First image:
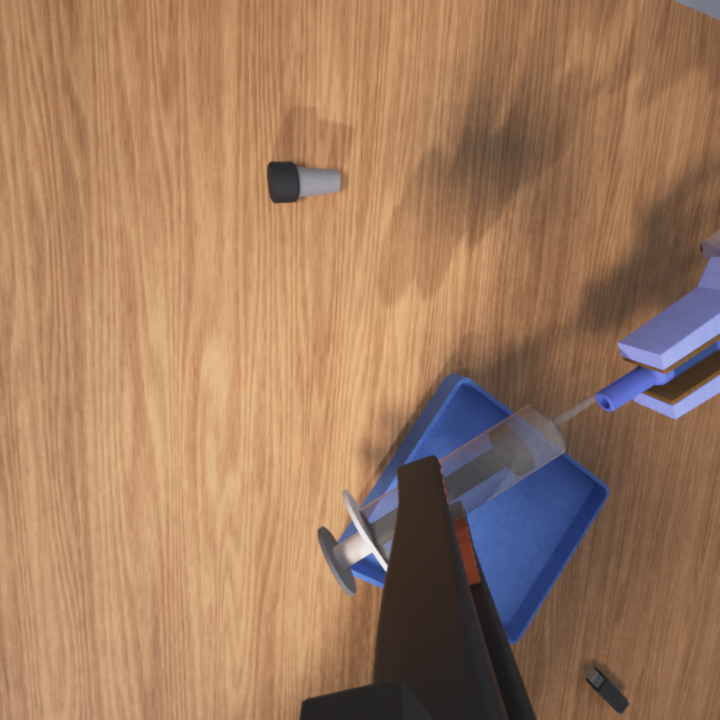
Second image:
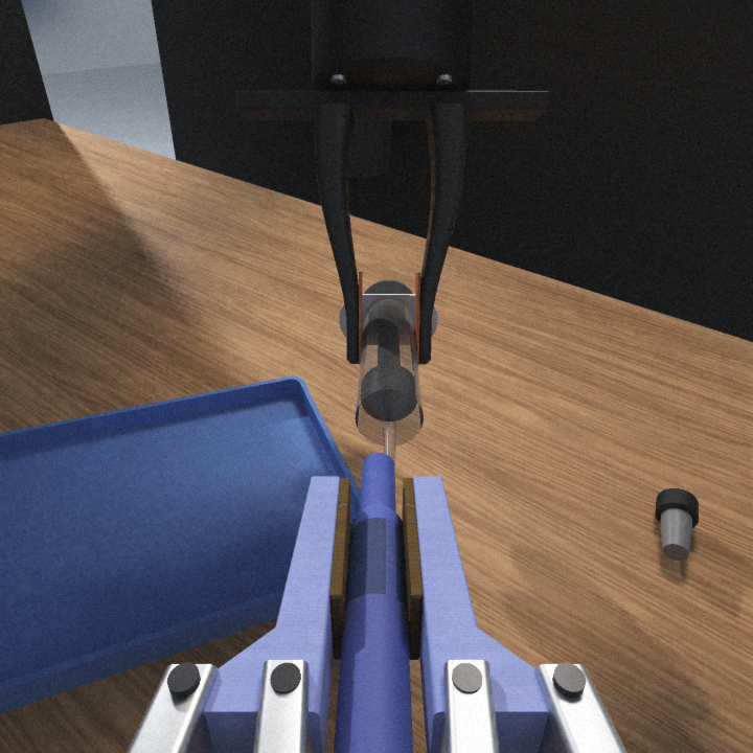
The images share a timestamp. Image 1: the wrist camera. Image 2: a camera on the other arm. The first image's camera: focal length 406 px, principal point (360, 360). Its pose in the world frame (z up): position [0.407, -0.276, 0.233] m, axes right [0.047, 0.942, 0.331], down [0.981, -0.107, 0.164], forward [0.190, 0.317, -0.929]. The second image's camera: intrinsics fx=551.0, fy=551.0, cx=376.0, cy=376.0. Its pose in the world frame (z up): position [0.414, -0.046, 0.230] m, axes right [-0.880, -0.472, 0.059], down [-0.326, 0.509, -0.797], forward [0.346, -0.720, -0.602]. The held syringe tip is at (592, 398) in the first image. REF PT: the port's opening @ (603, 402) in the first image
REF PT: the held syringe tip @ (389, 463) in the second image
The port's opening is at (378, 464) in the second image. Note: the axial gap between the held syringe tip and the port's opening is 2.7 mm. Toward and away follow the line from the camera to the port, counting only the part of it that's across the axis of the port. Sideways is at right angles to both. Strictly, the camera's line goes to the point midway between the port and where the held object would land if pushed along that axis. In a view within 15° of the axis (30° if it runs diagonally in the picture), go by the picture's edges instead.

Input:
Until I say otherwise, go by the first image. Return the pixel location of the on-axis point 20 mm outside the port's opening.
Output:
(560, 429)

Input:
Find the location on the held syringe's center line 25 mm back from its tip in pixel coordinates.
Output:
(538, 432)

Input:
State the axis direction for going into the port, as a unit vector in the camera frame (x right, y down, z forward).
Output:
[0.86, -0.51, 0.07]

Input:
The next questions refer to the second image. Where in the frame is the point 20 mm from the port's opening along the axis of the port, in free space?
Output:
(379, 422)

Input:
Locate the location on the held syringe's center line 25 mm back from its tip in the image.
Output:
(389, 413)

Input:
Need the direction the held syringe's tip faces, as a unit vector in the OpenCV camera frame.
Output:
[-0.01, 0.49, -0.87]

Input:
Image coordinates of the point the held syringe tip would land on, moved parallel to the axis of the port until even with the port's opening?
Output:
(389, 469)

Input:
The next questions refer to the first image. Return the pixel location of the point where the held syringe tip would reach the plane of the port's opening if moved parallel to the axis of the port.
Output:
(598, 394)

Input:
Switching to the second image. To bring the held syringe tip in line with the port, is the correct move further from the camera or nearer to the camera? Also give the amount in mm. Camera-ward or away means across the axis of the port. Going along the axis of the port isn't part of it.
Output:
nearer, 1.7 mm

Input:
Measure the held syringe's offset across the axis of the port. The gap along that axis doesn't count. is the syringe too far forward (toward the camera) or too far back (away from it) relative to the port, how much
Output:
too far back, 1.7 mm
